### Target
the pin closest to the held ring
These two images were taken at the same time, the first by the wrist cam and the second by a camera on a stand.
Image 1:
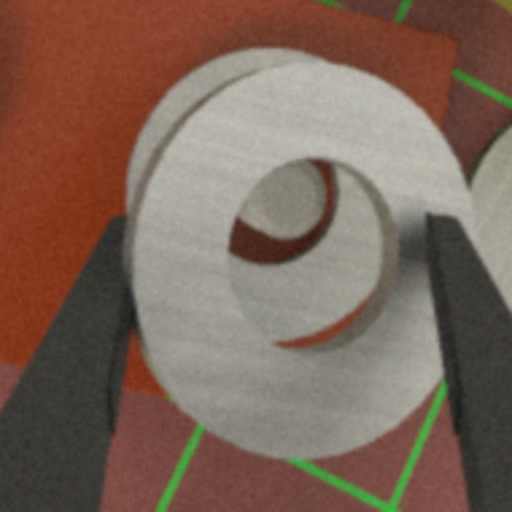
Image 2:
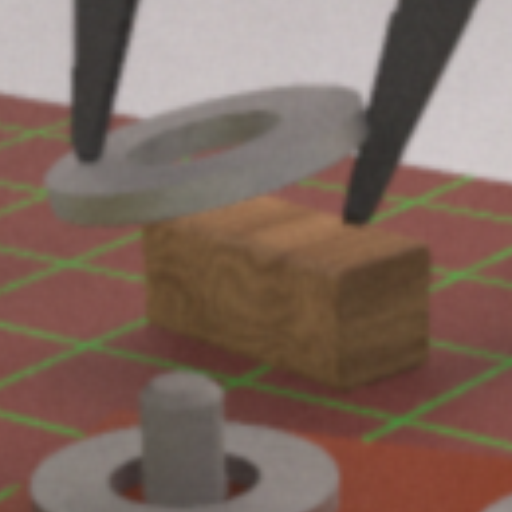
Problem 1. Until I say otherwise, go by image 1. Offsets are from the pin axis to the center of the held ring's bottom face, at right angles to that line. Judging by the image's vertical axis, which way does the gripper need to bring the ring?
Up
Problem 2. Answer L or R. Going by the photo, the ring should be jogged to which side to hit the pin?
R
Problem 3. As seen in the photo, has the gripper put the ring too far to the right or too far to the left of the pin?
It has put it too far to the left.
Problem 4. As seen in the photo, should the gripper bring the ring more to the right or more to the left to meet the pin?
It should bring it more to the right.
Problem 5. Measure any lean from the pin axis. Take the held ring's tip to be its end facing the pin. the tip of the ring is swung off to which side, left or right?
left
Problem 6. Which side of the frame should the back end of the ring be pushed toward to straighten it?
Left
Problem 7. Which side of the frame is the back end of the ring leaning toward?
Right
